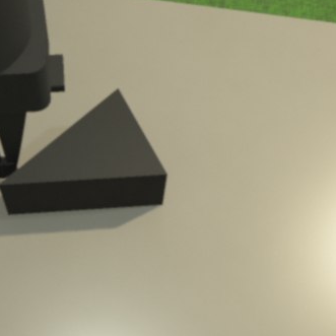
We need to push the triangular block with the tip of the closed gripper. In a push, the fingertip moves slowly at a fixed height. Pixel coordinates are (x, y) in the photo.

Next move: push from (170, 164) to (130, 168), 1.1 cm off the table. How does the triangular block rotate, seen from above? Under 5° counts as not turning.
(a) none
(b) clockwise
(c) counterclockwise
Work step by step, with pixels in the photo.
In the photo, it goes mostly left.
The center of mass is at (96, 164). Projected to the push's height, it's at (96, 172).
The push's line passes through the center of mass.
Pushing left, through the center of mass, slides it with almost no turn.
Answer: a
